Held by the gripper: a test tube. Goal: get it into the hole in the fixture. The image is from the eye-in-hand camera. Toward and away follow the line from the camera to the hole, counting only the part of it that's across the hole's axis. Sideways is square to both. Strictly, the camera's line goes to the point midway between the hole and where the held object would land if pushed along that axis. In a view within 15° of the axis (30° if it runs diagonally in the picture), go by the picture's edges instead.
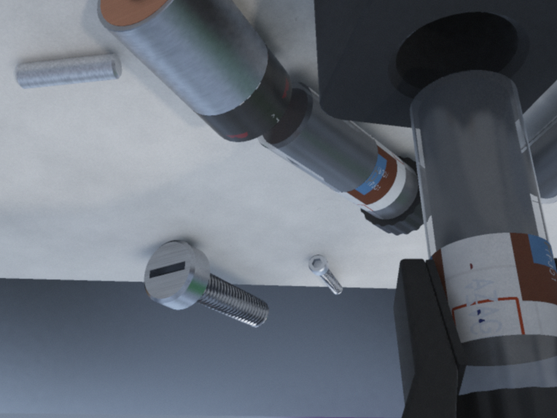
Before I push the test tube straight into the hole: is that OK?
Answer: No. Shift the test tube 7.1 mm nearer to the camera. Then guide it straight in.
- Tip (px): (461, 100)
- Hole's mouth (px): (456, 61)
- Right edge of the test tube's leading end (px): (510, 89)
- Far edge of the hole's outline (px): (462, 95)
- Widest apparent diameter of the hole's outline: 126 px
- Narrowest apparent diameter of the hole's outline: 74 px
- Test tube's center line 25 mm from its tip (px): (479, 207)
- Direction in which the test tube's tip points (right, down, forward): [0.00, -0.91, 0.42]
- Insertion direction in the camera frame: [0.00, -0.91, 0.42]
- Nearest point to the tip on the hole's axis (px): (459, 79)
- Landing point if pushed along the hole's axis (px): (458, 82)
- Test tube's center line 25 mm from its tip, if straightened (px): (479, 207)
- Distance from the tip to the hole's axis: 7.1 mm
